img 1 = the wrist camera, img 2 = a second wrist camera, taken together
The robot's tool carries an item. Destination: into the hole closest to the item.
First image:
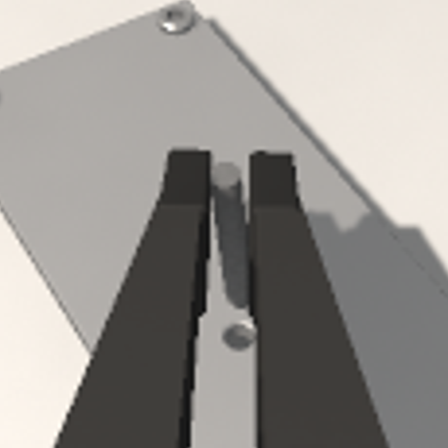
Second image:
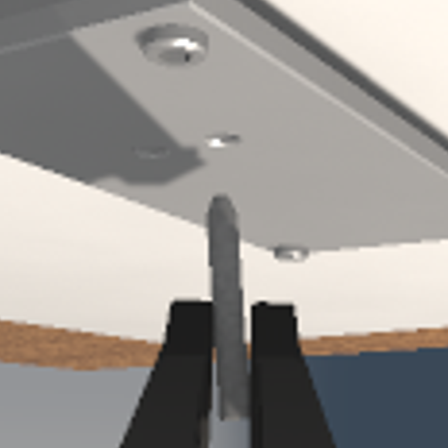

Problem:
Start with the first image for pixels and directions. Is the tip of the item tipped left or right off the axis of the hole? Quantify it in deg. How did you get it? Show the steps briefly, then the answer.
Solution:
Tip at (240, 303)
20 mm back along its center line: (230, 218)
If it were straight, that would be at (244, 219)
The difference has a component of 14.5 px left
At about 7.85 px/mm, that's 14.5 / 7.85 = 1.8 mm
Its back end leans asin(1.8 / 20) = 5° that way, so its tip points right
Answer: Right, 5°
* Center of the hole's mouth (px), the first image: (239, 335)
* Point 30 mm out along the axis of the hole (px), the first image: (245, 212)
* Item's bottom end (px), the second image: (220, 196)
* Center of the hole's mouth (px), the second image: (222, 139)
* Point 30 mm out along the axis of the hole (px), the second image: (215, 371)
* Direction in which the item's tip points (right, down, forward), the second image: [-0.07, -0.99, 0.09]
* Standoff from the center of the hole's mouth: 7.2 mm
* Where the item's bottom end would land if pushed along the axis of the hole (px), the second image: (222, 142)
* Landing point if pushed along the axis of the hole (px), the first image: (239, 329)
